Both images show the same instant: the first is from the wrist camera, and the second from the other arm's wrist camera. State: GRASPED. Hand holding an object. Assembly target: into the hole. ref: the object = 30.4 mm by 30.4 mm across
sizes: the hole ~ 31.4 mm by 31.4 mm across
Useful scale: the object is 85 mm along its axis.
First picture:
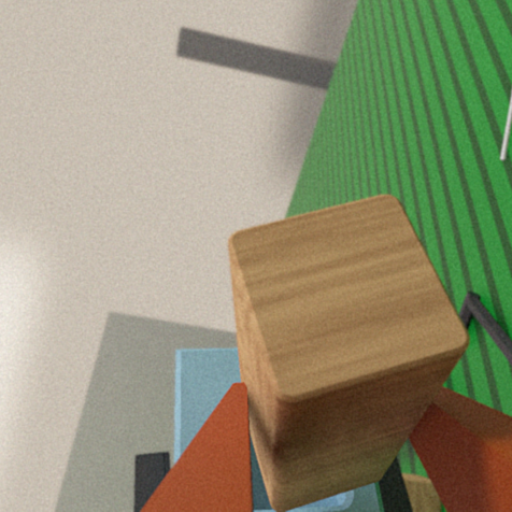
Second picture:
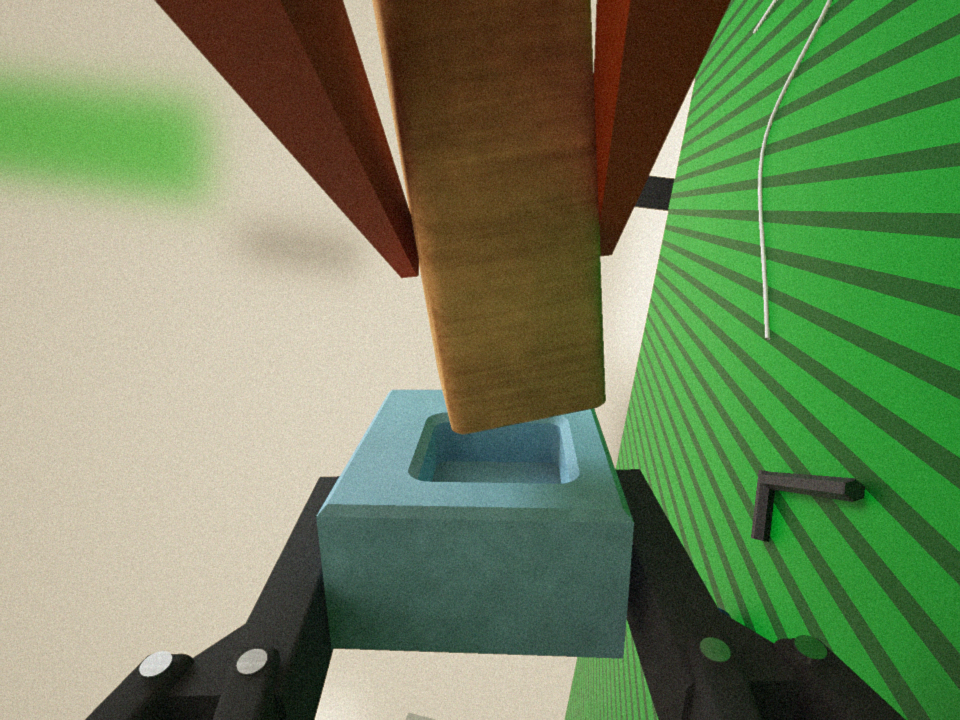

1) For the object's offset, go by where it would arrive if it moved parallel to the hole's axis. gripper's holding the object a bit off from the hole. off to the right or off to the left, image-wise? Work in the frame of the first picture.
to the right
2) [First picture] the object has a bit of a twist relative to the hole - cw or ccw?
ccw
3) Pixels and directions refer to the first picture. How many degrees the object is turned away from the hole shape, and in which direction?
12.5° counterclockwise
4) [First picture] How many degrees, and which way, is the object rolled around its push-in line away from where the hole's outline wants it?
12.5° counterclockwise.
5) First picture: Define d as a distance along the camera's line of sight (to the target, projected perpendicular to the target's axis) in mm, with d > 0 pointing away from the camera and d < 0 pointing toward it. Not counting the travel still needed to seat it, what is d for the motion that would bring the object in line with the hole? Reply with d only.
2
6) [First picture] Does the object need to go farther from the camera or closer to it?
Farther from the camera, by 2 mm.
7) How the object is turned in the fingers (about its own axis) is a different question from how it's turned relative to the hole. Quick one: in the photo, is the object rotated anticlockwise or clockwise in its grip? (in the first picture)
It's rotated anticlockwise in its grip.
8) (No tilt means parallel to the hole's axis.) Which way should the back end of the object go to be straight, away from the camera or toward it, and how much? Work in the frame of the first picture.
Away from the camera, 9.8 degrees.
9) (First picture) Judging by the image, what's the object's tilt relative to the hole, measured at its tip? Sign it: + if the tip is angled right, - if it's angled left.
2.4°
